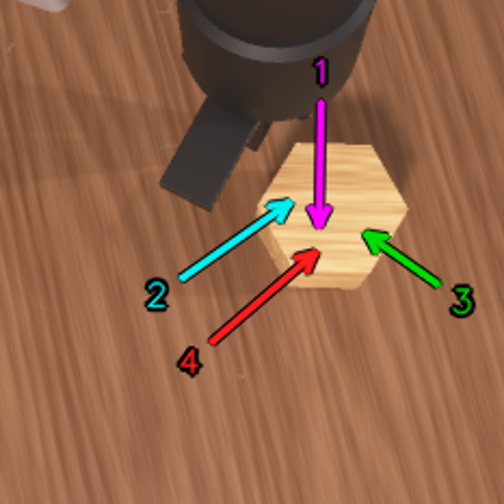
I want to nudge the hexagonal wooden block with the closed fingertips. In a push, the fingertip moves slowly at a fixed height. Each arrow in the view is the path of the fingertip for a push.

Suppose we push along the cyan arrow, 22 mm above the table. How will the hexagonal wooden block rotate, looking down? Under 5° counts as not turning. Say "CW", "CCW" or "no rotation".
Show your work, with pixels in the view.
The push goes from (182, 278) to (288, 203).
In the view, it goes mostly right.
The center of mass is at (327, 219).
The push's line passes above the center of mass.
Pushing right, above the center of mass, turns it clockwise.
Answer: CW
